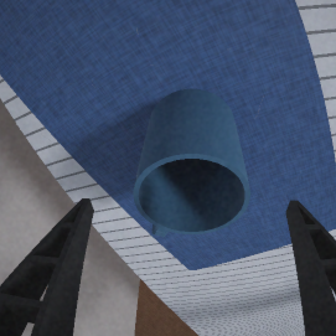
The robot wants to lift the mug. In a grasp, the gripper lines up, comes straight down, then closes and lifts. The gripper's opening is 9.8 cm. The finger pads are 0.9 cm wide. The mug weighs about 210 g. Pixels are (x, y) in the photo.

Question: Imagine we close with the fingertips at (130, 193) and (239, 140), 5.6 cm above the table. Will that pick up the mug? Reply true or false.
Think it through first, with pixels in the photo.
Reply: Way in: clear.
The fingers overlap it by 3.2 cm from their tips.
Width at the pads: 7.6 cm
Once gripped, the pads press on it head-on.
Weight: about 210 g
Center of mass: (188, 158), 1.0 cm horizontally from the middle of where it's gripped
The pads can hold that.
Answer: true
